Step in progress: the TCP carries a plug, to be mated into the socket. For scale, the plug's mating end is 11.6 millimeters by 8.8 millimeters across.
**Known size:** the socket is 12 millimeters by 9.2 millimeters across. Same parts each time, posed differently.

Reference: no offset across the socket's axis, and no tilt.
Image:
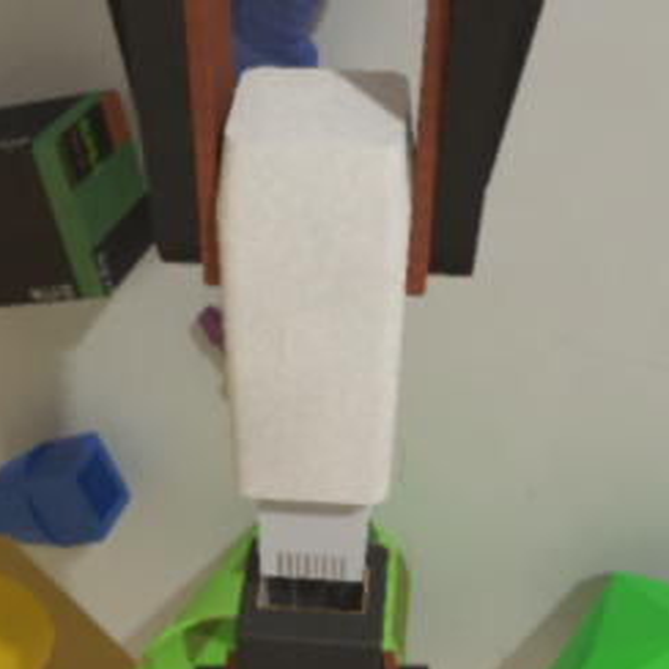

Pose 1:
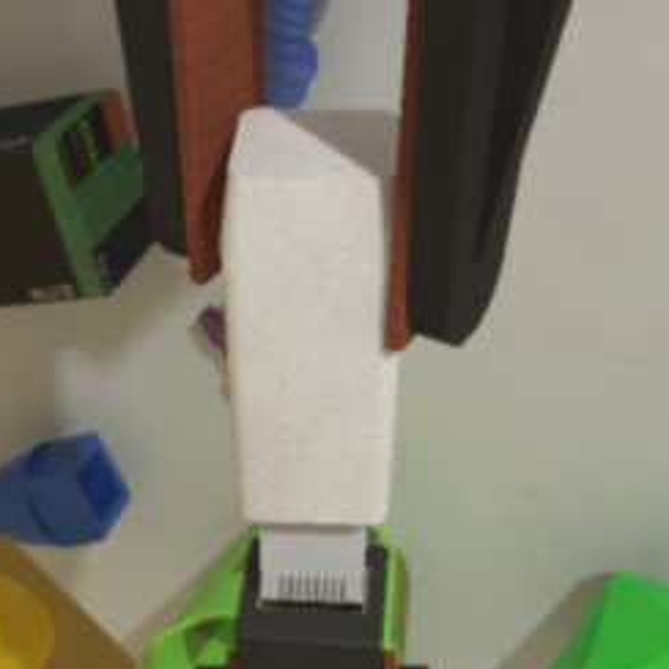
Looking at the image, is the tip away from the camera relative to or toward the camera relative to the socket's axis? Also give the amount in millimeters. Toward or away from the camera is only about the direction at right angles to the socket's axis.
0.0 mm
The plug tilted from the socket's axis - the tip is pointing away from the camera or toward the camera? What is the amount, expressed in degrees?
toward, 2.4 degrees
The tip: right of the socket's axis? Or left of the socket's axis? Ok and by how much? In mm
0.0 mm
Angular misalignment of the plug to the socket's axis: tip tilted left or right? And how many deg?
right, 0.2 degrees
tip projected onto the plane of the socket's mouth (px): x=313, y=587

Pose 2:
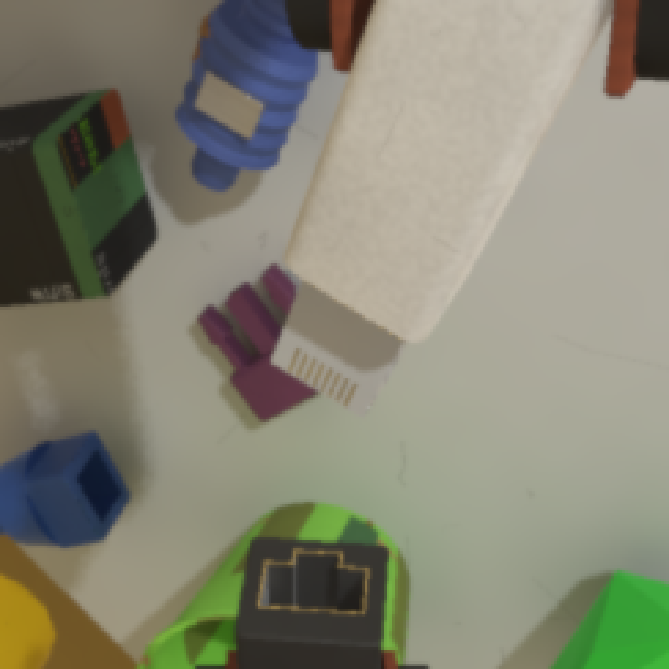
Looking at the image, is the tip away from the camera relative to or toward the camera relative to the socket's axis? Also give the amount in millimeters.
away, 11.2 mm
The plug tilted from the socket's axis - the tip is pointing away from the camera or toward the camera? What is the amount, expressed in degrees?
away, 10.1 degrees
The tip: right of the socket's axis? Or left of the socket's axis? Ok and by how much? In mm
right, 1.3 mm
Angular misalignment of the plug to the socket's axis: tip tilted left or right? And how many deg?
left, 17.3 degrees
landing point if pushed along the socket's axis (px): x=325, y=521

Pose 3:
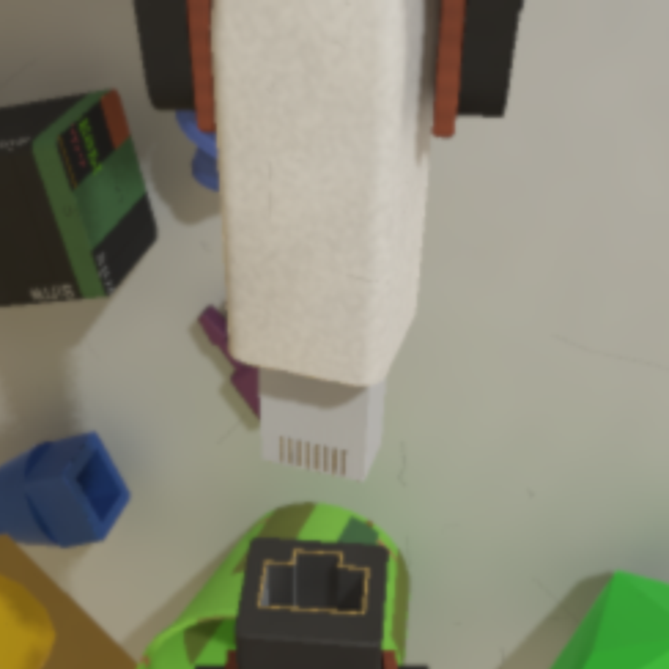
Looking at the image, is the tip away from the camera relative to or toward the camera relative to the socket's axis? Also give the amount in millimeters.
away, 5.2 mm
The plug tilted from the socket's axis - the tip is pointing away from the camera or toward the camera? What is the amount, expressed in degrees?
0.0 degrees
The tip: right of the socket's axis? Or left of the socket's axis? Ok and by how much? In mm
right, 0.7 mm
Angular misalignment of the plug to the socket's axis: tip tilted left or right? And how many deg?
0.0 degrees
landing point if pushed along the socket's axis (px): x=320, y=556

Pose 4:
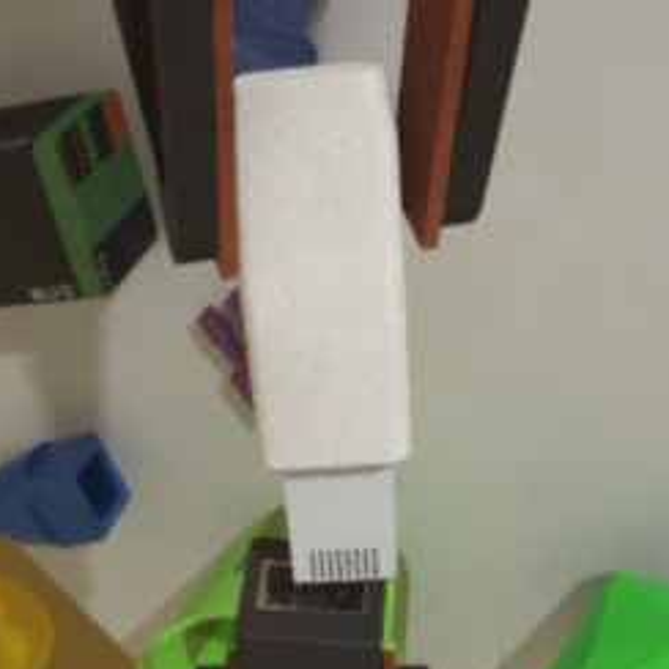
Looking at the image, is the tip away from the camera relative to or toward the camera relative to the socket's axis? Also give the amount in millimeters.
0.0 mm
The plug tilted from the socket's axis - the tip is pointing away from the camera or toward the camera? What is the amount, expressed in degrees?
toward, 19.0 degrees
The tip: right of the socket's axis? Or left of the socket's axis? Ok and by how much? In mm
right, 3.8 mm
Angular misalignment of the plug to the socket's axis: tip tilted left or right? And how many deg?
right, 5.8 degrees
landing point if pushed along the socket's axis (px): x=345, y=588

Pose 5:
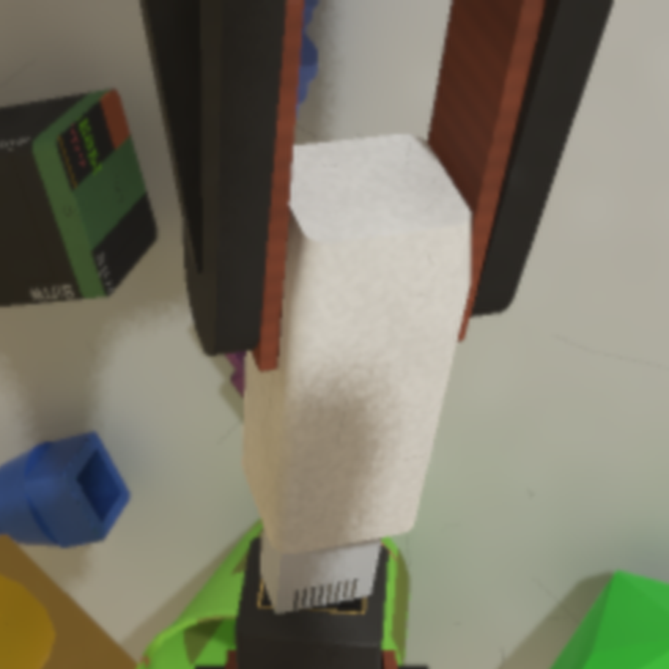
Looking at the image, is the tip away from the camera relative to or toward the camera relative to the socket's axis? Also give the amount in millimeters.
toward, 0.1 mm
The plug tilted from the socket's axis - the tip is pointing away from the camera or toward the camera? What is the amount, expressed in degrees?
away, 4.7 degrees
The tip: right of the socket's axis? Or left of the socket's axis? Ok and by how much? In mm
right, 0.1 mm
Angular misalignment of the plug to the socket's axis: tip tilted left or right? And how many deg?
left, 4.3 degrees
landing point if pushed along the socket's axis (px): x=314, y=588

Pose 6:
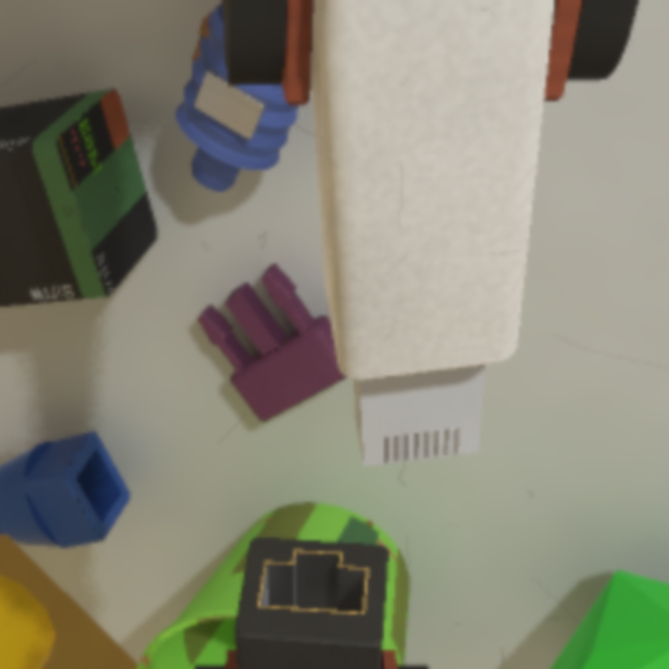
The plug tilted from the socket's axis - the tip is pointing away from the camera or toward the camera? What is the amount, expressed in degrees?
away, 6.5 degrees
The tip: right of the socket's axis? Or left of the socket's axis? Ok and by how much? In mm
right, 10.3 mm
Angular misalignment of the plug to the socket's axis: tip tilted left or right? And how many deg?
right, 3.9 degrees
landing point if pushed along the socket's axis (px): x=400, y=588

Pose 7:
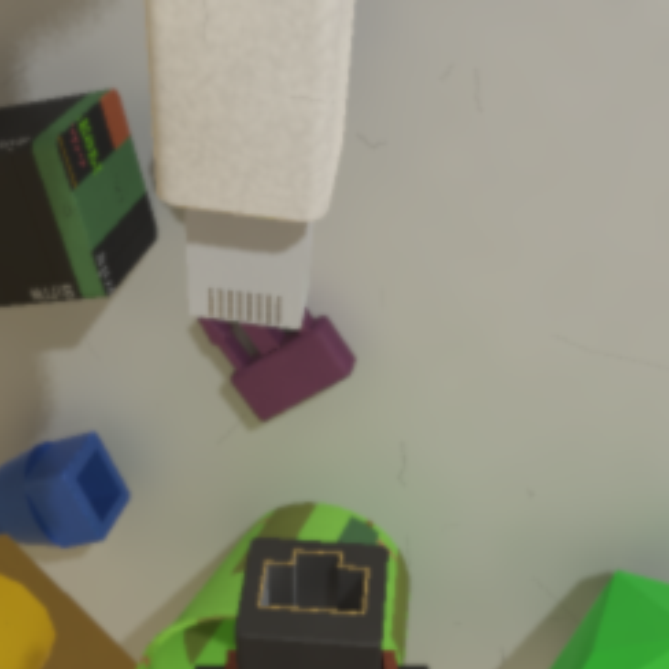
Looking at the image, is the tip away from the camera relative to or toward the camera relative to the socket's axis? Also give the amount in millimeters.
away, 12.9 mm
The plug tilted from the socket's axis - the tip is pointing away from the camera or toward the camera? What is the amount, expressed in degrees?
away, 5.6 degrees
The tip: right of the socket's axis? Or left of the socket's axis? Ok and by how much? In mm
left, 6.6 mm
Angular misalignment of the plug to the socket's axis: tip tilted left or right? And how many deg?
left, 2.8 degrees
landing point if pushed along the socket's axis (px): x=258, y=513
